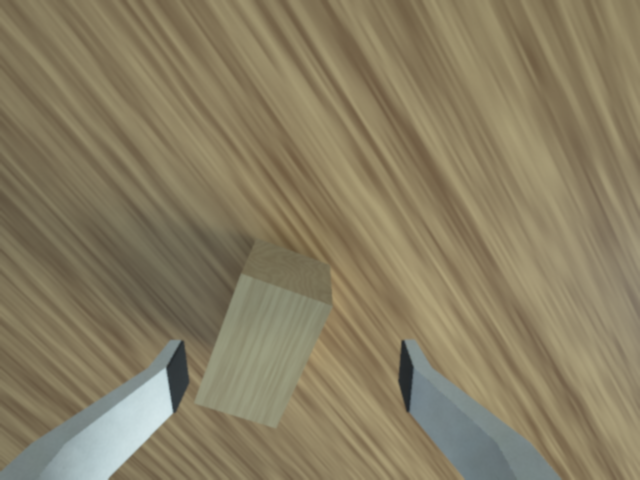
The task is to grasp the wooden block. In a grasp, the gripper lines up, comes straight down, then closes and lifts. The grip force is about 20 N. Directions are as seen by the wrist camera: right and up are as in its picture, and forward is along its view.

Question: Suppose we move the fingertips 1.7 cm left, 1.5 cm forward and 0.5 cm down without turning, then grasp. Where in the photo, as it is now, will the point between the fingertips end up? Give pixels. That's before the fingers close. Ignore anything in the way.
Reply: [257, 361]

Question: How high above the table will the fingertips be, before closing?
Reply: 4.9 cm

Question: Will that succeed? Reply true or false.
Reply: false
